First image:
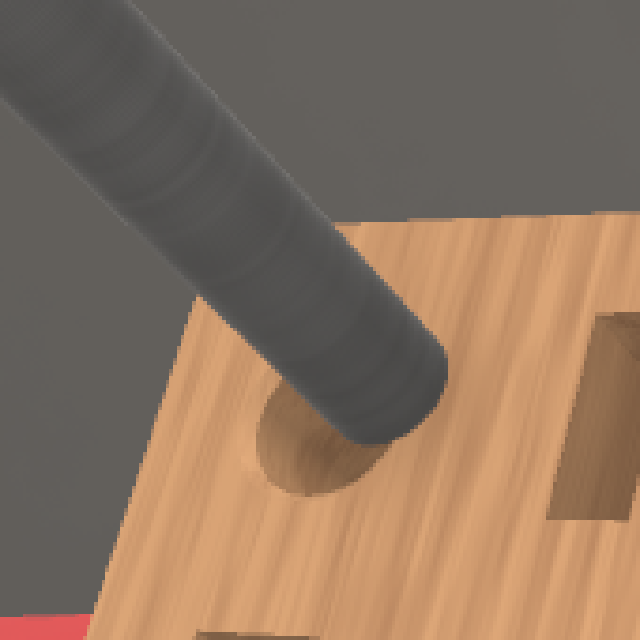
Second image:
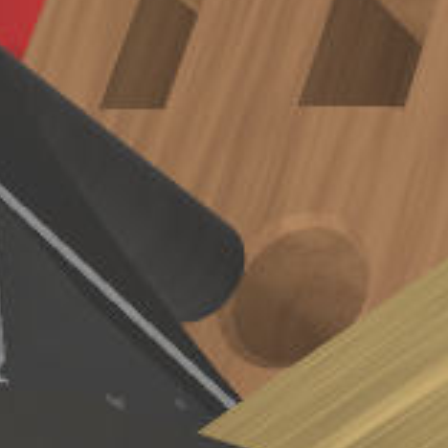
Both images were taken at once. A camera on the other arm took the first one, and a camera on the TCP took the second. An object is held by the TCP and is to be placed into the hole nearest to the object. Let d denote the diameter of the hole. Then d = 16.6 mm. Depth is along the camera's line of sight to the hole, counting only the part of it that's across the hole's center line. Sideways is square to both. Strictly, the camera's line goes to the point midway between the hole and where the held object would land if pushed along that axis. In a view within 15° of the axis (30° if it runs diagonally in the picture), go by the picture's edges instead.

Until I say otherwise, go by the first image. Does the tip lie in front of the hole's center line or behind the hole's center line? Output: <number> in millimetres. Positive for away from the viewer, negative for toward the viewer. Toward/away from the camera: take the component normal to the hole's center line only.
-7.8

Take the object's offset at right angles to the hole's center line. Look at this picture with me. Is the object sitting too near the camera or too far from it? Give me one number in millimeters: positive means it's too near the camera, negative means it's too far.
+7.8 mm

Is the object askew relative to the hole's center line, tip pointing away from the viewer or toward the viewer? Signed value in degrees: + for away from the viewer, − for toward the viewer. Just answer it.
-2

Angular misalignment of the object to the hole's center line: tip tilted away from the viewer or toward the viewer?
toward
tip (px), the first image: (388, 386)
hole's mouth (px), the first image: (322, 413)
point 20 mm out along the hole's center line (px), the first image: (212, 313)
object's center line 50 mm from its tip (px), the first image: (82, 68)
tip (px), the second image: (195, 269)
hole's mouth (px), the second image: (292, 289)
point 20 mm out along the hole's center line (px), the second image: (192, 204)
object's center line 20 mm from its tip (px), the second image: (93, 193)
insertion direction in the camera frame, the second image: [0.66, 0.53, 0.53]
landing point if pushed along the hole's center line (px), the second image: (217, 287)
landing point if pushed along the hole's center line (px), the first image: (411, 408)
